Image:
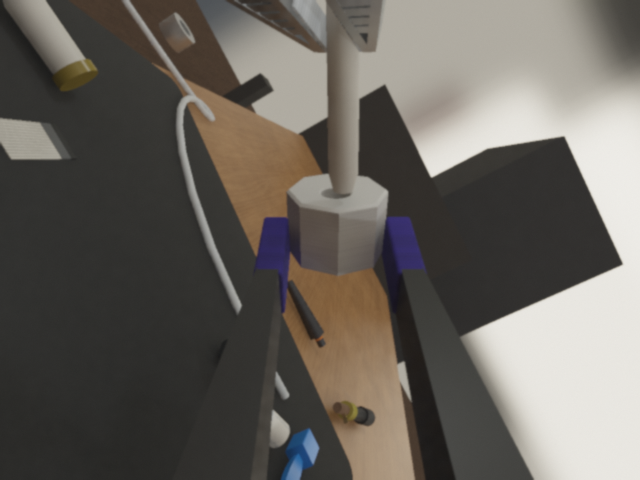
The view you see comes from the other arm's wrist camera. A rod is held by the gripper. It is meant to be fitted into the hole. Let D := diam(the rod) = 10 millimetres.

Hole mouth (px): x=335, y=192
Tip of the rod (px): x=343, y=190
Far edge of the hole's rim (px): x=335, y=186
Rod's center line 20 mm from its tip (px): x=343, y=131
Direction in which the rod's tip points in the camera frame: [0.02, 0.90, 0.43]
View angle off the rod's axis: 71°
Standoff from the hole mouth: 0.0037 m
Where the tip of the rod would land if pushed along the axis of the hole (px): x=342, y=200
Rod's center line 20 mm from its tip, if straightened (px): x=344, y=132
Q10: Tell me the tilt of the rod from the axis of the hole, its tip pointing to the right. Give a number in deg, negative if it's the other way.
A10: 2
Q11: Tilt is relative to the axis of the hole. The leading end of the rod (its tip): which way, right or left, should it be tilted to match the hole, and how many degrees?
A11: Left, 2°
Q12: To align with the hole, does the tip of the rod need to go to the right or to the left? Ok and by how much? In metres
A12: 0.0026 m left
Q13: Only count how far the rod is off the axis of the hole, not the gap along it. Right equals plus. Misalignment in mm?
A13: 2.6 mm
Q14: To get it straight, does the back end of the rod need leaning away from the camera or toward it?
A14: Toward the camera
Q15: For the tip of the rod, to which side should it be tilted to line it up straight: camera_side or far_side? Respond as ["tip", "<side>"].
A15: ["tip", "far_side"]
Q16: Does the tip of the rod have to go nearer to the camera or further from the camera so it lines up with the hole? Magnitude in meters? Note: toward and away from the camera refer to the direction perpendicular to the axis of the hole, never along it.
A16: 0.0074 m further
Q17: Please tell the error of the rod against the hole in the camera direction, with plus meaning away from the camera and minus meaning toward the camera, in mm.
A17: -7.4 mm
